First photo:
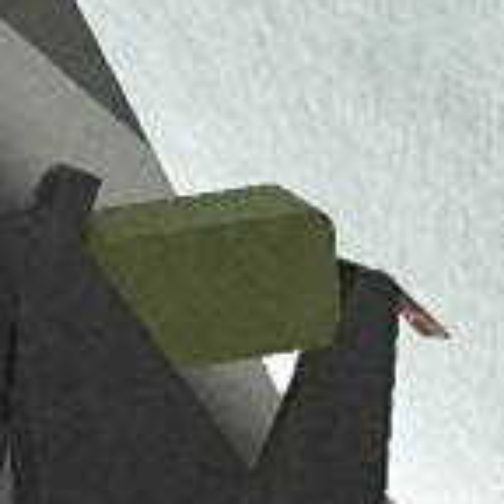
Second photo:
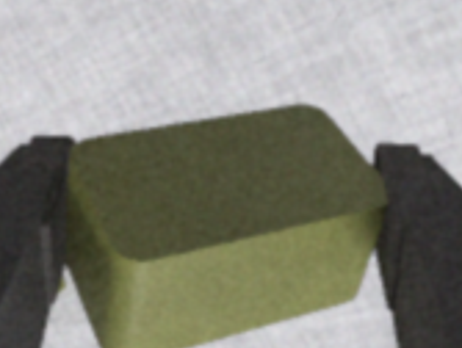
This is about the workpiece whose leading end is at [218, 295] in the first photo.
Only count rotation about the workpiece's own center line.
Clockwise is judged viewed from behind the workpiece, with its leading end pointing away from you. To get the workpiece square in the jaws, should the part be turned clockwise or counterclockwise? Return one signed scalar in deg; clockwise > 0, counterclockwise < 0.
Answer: -25.8
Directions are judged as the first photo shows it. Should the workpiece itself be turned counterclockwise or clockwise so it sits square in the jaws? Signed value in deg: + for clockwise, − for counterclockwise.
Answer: 25.8
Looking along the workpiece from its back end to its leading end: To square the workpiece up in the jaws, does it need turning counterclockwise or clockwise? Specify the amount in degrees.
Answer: counterclockwise, 25.8°
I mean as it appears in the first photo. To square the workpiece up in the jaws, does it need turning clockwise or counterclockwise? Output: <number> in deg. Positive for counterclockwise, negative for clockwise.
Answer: -25.8
